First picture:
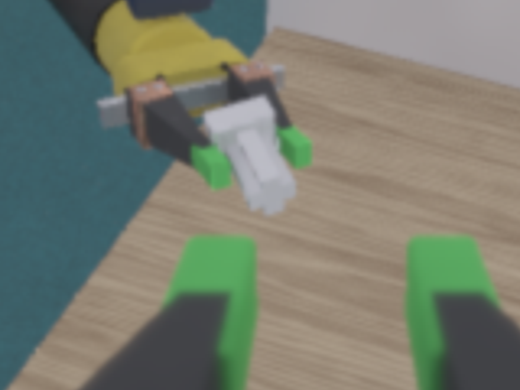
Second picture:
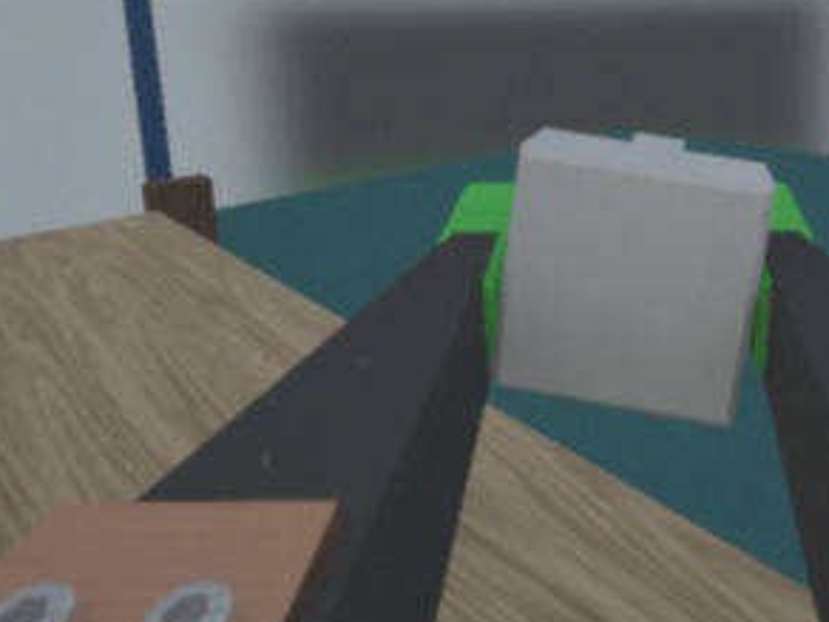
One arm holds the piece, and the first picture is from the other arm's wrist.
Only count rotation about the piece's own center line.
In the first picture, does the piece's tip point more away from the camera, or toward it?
Toward

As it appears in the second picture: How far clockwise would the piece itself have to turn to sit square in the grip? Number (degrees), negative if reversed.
-8.6

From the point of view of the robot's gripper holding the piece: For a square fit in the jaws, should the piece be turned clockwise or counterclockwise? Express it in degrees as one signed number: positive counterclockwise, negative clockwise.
8.6

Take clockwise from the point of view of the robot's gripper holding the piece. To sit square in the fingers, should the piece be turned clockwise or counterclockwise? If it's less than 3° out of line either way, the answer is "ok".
Counterclockwise
